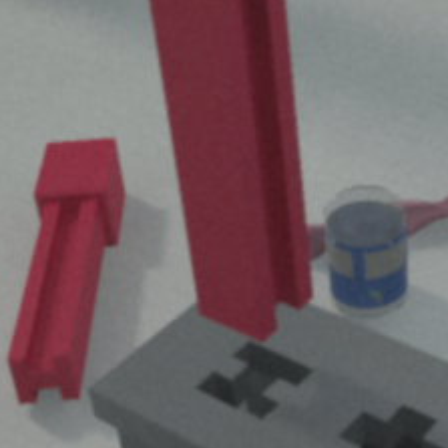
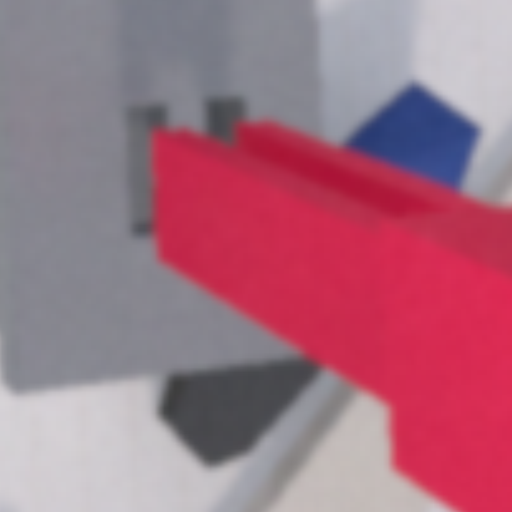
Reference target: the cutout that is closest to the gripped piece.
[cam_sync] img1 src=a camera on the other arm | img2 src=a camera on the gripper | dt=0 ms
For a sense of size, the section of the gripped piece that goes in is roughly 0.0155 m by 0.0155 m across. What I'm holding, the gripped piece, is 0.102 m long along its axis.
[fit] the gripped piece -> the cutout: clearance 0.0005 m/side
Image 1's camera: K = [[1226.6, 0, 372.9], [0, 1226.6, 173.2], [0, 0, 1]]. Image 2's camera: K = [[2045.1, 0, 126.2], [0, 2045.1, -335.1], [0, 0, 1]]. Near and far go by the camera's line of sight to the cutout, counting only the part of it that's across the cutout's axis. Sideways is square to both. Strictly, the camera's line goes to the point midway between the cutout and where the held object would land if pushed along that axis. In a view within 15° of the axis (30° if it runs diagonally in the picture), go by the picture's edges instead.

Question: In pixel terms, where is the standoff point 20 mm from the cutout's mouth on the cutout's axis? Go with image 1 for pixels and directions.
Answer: (245, 298)
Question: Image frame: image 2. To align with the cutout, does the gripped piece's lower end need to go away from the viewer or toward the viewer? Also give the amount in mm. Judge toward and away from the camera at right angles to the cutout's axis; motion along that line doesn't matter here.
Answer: 2 mm away
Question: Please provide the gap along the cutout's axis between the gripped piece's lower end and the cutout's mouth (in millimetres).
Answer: 15
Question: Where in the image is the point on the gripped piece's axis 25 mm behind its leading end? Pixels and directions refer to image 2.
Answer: (291, 227)
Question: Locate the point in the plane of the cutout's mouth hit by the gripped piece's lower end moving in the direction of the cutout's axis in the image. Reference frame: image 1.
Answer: (264, 370)
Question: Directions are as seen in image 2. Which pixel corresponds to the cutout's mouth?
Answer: (189, 165)
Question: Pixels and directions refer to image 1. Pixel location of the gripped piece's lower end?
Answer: (257, 309)
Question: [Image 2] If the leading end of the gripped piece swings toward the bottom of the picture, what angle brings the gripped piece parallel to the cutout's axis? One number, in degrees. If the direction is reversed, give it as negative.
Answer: 0
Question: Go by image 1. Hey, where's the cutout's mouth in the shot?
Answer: (255, 378)
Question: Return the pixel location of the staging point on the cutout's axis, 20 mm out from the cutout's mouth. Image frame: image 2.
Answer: (246, 192)
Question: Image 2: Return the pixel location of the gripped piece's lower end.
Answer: (211, 187)
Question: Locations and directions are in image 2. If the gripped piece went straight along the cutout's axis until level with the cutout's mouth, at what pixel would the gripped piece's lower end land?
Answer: (169, 167)
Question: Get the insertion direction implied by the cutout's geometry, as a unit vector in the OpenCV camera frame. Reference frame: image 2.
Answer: [-0.32, 0.07, 0.95]
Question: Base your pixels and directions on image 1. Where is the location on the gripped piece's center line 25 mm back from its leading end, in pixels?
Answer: (243, 200)
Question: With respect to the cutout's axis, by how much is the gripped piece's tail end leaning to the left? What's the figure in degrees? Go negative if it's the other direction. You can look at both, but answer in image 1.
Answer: 0
